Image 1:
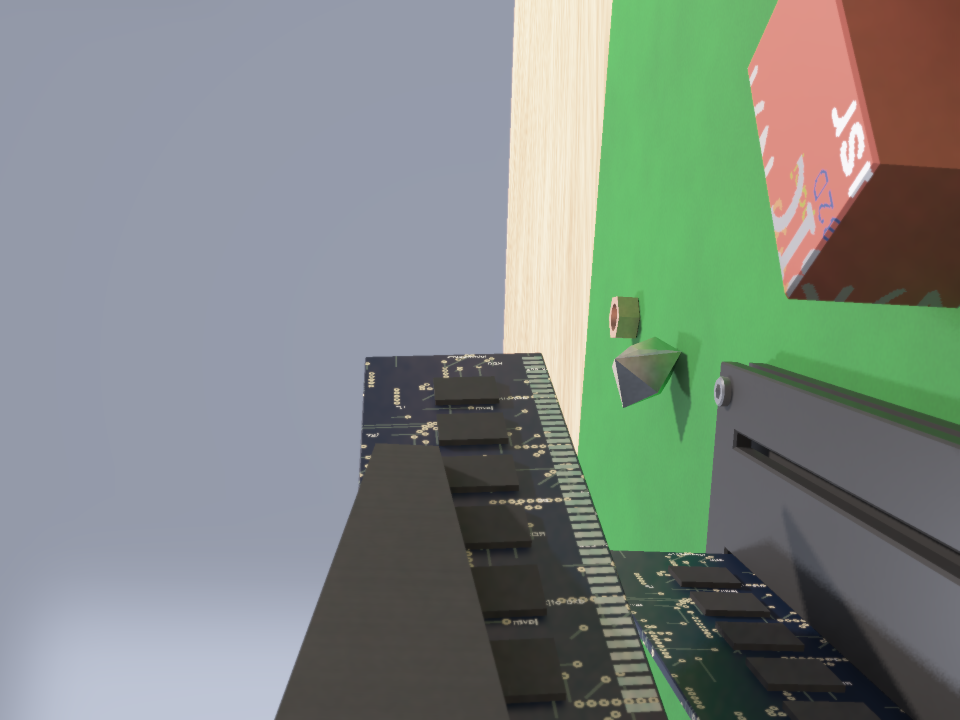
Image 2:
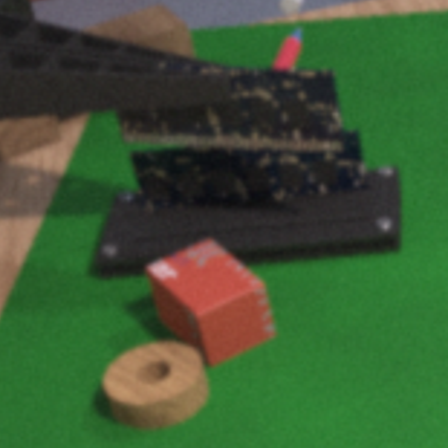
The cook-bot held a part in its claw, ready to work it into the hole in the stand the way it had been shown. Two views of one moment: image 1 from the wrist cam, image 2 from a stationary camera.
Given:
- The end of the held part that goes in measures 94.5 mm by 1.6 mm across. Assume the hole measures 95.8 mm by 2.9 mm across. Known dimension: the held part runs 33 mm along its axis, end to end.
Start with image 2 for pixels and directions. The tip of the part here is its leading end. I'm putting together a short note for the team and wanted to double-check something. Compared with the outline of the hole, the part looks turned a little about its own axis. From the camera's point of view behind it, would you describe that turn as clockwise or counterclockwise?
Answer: Clockwise

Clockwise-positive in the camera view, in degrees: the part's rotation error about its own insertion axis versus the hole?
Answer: 17°

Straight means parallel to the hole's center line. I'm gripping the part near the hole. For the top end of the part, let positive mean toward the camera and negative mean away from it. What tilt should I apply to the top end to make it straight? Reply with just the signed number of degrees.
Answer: 4

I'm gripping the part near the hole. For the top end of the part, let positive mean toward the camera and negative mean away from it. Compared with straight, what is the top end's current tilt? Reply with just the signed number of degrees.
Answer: -4
